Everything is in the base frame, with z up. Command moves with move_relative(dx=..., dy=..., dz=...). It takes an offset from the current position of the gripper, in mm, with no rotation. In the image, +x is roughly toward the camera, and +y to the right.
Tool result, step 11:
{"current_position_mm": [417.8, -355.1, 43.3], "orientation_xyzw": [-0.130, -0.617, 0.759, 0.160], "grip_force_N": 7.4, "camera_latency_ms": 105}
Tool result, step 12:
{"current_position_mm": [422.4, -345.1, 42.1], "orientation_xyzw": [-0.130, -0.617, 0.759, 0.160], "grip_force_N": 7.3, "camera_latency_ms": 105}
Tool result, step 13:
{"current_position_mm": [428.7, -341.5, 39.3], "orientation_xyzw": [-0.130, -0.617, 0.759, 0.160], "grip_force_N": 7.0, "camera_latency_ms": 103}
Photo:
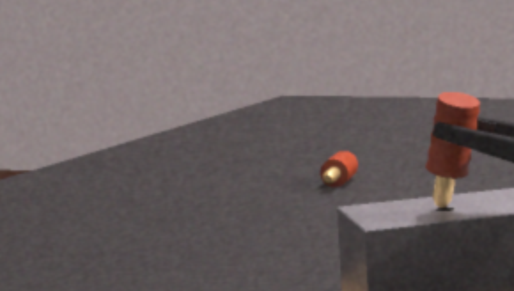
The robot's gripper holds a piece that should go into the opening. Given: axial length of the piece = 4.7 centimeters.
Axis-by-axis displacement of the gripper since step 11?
[10.9, 13.6, -4.0]
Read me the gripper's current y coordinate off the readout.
-341.5 mm
